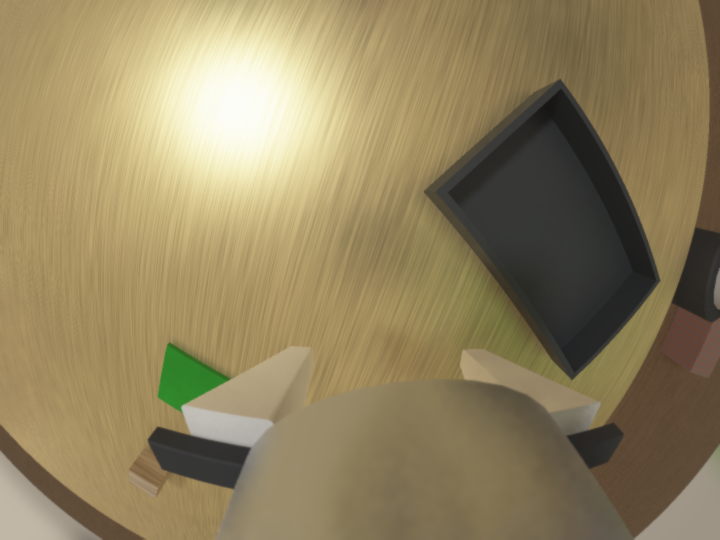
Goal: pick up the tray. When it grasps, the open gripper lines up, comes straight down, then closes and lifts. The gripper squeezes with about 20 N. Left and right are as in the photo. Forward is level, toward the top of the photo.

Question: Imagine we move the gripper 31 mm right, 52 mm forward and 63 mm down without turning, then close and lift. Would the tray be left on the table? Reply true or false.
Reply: false

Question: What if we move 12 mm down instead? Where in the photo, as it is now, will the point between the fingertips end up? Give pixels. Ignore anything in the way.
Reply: (386, 341)

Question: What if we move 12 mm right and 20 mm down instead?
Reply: (414, 332)
